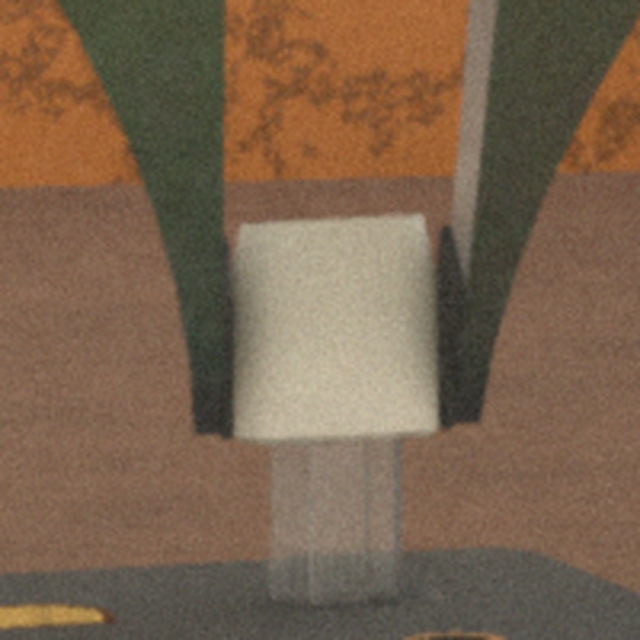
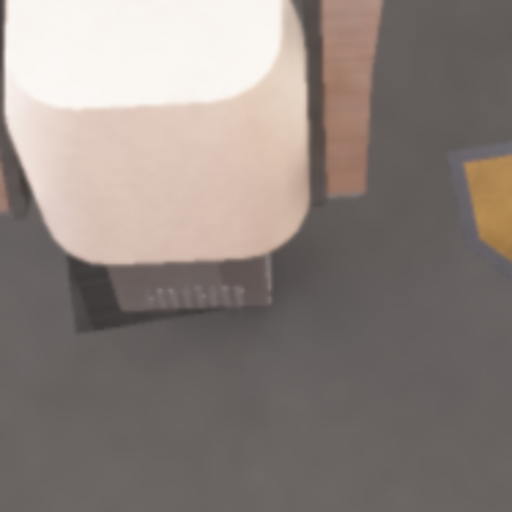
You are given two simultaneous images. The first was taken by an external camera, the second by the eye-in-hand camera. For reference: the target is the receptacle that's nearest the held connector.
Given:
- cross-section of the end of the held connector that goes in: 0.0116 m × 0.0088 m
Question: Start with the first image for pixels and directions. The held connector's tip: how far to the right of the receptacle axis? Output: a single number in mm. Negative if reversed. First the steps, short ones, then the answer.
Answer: Tip at [334, 597], receptacle at [378, 596]
Gap along the axis ≈ 0.2 mm
Pushed straight in, it lands at [334, 599]
Its miss has a component of 43.2 px to the left
Scale that way ≈ 10.93 px/mm
Offset = 43.2 / 10.93 = 4.0 mm
Answer: -4.0

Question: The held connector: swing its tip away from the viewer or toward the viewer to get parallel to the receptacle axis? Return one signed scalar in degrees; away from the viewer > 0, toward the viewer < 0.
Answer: 0

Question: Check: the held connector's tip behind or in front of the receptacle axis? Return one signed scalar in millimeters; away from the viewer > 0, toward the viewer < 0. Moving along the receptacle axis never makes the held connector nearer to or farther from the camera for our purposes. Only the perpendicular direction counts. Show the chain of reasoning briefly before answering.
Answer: The first image: tip at [334, 597], receptacle at [378, 596]
The second image: tip at [195, 270], receptacle at [144, 281]
Let g be the gap along the axis, d the offset away from the first image's camera, and s the offset to the right in the first image
s ≈ -4.0 mm
In the first image it looks 0.0 mm out along the axis: 0.99 g + 0.16 d = 0.0
In the second image it looks -0.2 mm out along the axis: 0.43 g - 0.85 d + 0.32 s = -0.2
Solving: g = 0.2 mm, d = -1.2 mm
Answer: -1.2

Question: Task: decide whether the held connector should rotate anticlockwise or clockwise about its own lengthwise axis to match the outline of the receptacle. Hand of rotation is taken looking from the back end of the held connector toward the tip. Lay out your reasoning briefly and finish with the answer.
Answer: Across its tip, its midline runs from [271, 599] to [398, 595]
Matched to the receptacle, that would run from [273, 600] to [396, 593]
So it's rolled about 8° clockwise
Answer: Anticlockwise

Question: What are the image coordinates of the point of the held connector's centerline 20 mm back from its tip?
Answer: [332, 381]

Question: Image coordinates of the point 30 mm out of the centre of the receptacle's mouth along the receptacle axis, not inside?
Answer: [376, 269]

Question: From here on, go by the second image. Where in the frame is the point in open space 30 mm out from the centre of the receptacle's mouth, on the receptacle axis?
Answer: [85, 73]

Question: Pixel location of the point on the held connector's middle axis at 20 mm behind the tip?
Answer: [168, 142]

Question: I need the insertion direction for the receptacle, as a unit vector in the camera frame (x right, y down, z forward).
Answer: [0.07, 0.26, 0.96]

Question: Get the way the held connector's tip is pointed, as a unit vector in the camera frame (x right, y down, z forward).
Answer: [0.07, 0.26, 0.96]

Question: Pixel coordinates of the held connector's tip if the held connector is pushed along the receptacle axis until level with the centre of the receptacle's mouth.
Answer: [196, 271]
